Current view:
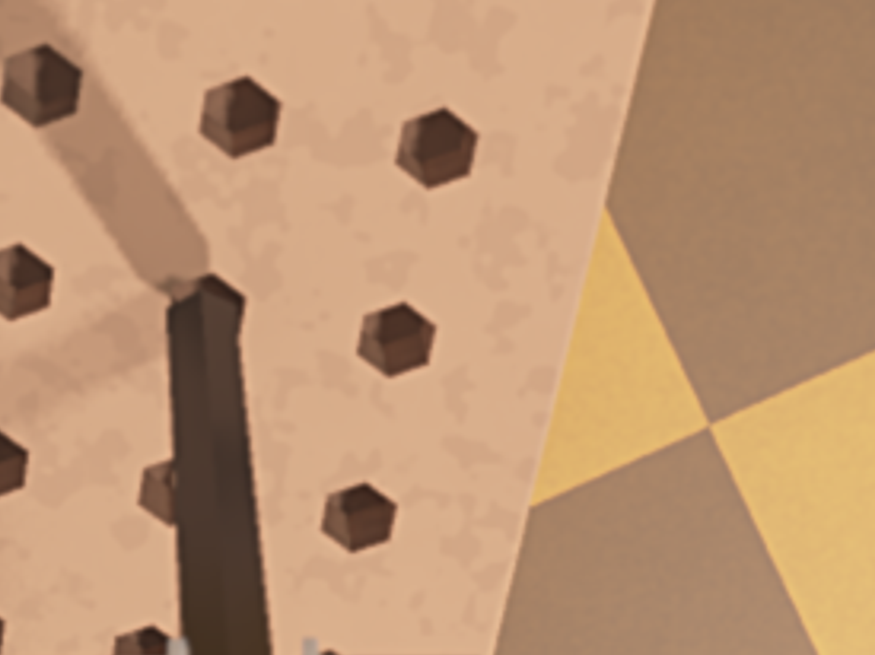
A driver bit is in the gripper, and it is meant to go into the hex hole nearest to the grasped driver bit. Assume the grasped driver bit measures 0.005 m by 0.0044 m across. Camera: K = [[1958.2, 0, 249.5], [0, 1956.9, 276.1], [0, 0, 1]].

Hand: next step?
Swing the driver bit's back end 3 deg to the left and 7 deg toward the viewer, pivoting on its tip. Roll it 10 deg clockwise, as seen from its back end. Then guide it straight in.
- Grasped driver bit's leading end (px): (201, 322)
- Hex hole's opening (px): (206, 311)
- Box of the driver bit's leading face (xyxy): [165, 288, 236, 354]
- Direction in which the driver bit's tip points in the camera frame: [-0.06, -0.48, 0.88]
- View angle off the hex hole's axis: 23 deg
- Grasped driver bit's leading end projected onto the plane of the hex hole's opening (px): (201, 304)
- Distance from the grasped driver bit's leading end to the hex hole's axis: 0.6 mm
